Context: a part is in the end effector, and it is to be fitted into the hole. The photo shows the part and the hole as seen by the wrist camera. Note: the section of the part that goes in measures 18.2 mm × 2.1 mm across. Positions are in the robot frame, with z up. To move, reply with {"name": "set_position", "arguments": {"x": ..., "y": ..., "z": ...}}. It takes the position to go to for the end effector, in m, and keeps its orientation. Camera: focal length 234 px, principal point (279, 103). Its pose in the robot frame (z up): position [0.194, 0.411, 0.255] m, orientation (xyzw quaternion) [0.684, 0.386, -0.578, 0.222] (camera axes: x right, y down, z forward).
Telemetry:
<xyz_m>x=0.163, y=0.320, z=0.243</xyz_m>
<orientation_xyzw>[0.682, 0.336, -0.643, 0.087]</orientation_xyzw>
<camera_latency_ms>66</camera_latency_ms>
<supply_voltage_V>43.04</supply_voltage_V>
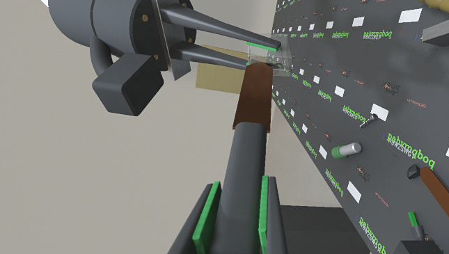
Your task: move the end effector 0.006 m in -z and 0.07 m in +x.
{"name": "set_position", "arguments": {"x": 0.233, "y": 0.320, "z": 0.237}}

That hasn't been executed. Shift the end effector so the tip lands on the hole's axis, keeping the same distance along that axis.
{"name": "set_position", "arguments": {"x": 0.164, "y": 0.317, "z": 0.235}}
